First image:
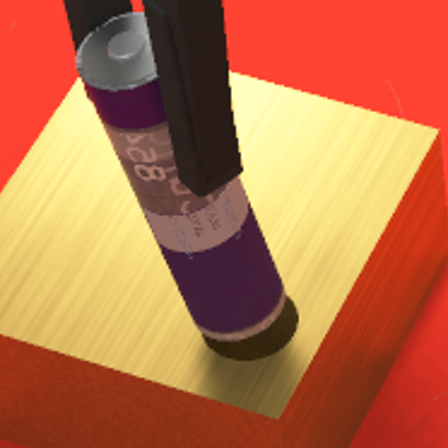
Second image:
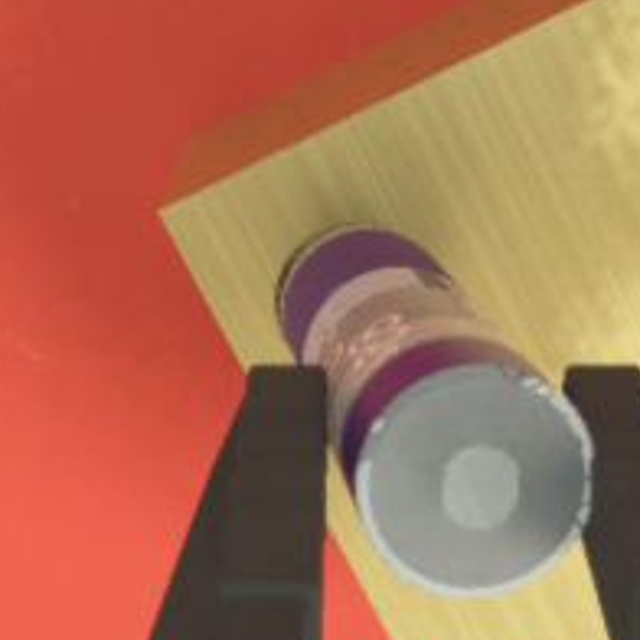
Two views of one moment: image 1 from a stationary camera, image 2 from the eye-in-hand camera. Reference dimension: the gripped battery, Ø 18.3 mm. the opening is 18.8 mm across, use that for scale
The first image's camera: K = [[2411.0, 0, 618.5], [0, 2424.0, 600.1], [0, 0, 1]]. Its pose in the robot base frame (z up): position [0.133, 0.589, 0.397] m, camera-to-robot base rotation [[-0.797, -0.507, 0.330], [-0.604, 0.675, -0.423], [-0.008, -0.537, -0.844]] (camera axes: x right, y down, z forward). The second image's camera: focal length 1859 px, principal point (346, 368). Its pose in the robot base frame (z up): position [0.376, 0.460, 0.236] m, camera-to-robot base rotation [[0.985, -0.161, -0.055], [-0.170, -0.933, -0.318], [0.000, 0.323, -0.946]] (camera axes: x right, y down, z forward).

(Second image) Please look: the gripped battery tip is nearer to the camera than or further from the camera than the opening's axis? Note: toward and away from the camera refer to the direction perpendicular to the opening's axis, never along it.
Nearer

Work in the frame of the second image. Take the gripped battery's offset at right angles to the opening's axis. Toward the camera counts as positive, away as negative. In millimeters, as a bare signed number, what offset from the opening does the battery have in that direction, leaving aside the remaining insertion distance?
1.0
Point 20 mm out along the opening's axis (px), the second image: (359, 360)
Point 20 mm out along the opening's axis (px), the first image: (234, 252)
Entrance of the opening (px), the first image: (249, 321)
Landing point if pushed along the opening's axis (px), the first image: (243, 322)
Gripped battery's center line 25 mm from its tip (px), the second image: (398, 361)

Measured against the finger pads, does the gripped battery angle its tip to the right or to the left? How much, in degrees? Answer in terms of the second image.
6.9° left
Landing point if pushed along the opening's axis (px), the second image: (364, 294)

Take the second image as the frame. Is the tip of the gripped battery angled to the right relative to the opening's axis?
No

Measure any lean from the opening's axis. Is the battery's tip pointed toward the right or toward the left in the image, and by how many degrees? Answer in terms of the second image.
Toward the left, 7.1°
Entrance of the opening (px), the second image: (358, 303)
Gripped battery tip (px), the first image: (239, 304)
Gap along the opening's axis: 5.4 mm
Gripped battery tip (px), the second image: (364, 308)

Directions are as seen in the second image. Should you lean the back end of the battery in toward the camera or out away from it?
away

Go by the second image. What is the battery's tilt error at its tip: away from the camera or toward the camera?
The tip is off by 5.1° away from the camera.

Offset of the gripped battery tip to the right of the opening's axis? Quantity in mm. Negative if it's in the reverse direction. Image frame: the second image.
0.7

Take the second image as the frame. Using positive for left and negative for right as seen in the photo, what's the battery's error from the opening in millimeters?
-0.7 mm
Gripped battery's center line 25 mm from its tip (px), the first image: (199, 213)

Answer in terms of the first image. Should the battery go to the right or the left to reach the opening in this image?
The right
